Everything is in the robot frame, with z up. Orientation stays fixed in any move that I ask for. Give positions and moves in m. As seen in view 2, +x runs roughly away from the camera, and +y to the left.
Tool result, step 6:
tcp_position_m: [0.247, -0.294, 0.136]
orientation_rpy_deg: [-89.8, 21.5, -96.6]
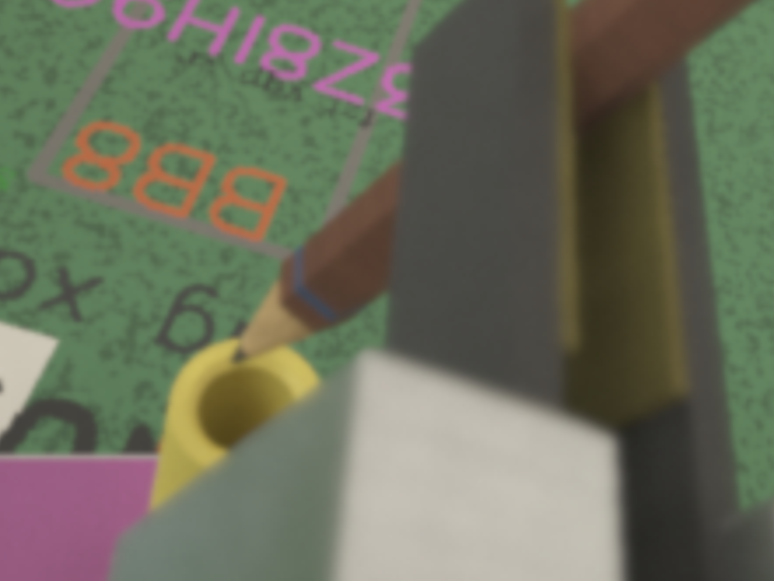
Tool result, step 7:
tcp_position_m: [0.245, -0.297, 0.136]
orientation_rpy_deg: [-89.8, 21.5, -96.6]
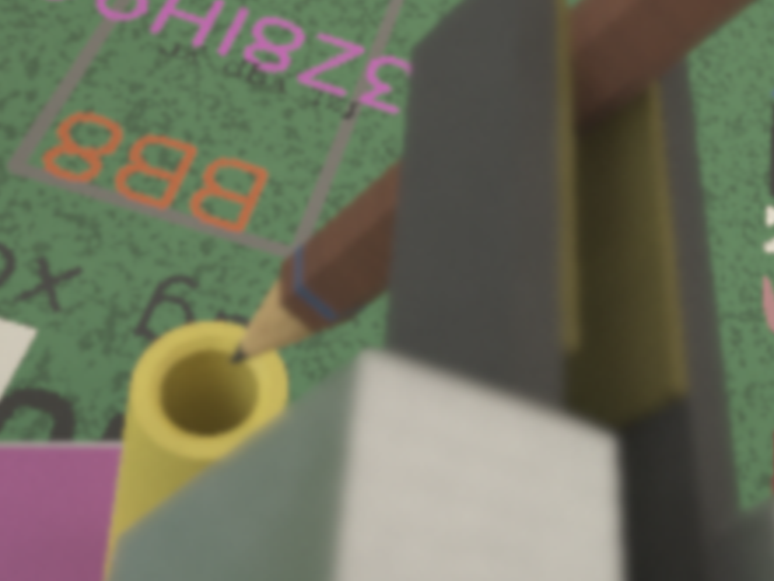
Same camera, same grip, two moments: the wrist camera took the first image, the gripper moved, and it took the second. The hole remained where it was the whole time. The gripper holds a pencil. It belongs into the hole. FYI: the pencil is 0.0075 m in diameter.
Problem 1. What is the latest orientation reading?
[-89.8, 21.5, -96.6]
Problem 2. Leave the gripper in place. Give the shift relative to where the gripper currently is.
[0.000, 0.000, 0.000]
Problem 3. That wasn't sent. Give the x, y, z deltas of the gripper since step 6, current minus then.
[-0.002, -0.003, 0.000]
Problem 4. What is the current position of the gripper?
[0.245, -0.297, 0.136]
